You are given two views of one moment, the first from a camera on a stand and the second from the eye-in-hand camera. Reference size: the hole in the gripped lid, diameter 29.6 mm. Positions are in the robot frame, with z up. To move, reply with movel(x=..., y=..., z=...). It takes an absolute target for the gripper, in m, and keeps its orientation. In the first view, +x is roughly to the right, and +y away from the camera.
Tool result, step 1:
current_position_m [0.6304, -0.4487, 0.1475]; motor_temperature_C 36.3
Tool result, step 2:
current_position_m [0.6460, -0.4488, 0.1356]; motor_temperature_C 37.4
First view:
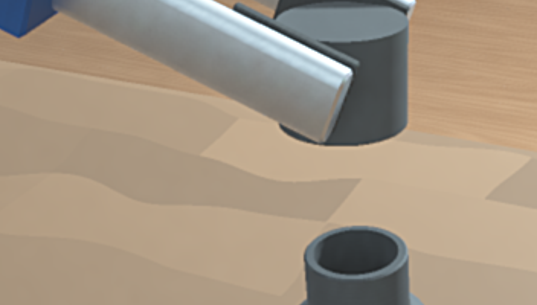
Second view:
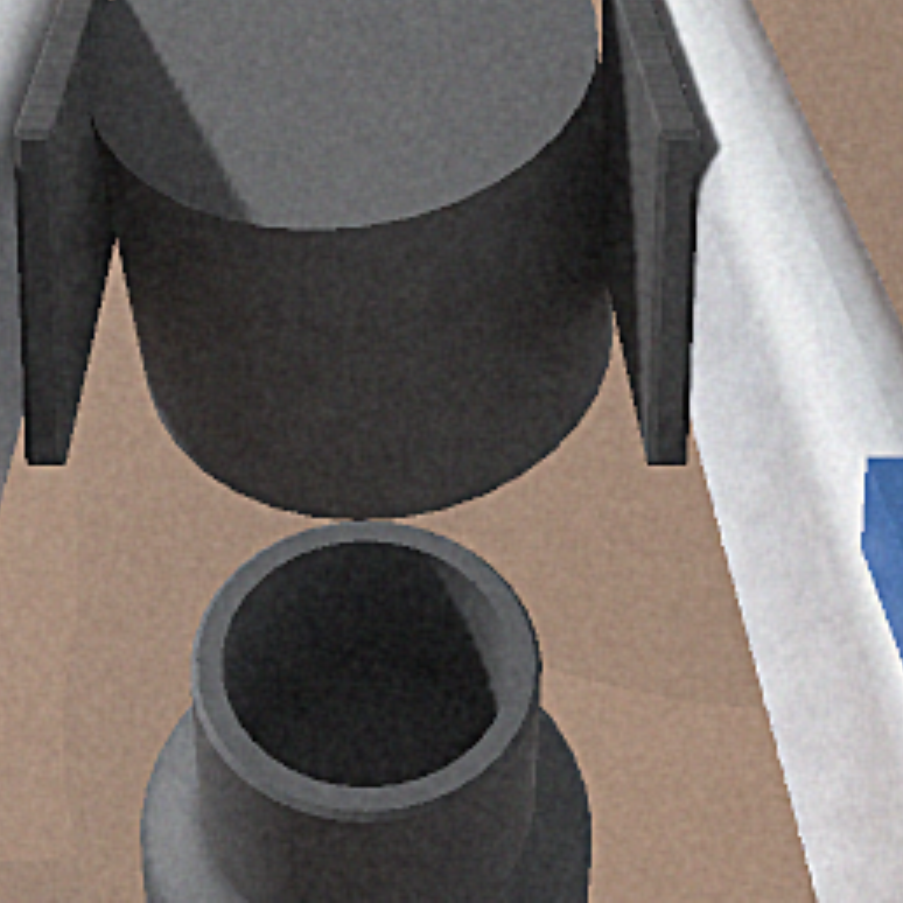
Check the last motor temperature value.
37.4 C

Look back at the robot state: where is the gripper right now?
[0.6460, -0.4488, 0.1356]
